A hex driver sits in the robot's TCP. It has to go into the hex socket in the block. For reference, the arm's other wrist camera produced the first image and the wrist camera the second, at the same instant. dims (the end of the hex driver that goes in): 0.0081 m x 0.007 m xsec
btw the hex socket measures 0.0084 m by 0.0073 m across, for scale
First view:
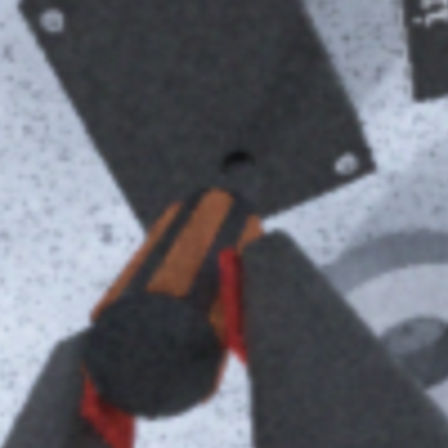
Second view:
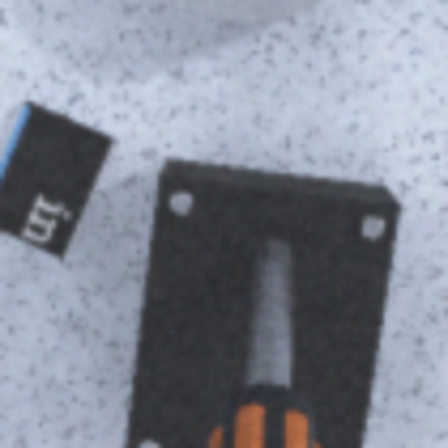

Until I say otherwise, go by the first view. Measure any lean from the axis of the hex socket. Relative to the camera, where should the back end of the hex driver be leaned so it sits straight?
Away from the camera
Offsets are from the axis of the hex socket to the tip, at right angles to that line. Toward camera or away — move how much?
2 mm toward the camera.
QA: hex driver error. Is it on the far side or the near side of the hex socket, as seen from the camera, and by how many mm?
Far side, 2 mm
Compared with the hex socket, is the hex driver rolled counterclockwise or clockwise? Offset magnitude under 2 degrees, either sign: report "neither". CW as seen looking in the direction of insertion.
Clockwise
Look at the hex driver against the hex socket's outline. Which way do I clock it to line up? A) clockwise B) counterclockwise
B
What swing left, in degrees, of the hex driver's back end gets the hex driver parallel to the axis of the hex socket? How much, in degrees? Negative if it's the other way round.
-6
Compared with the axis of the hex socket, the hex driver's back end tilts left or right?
Left
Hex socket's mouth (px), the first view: (238, 166)
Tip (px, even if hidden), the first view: (243, 176)
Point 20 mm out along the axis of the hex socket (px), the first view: (245, 211)
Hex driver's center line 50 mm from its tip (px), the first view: (219, 225)
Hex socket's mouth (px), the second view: (272, 258)
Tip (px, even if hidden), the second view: (273, 252)
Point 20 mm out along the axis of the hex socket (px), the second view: (274, 278)
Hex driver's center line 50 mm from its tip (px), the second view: (267, 396)
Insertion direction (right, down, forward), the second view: [-0.01, 0.05, 1.00]
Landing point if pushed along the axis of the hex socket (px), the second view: (273, 251)
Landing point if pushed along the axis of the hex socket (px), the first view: (242, 172)
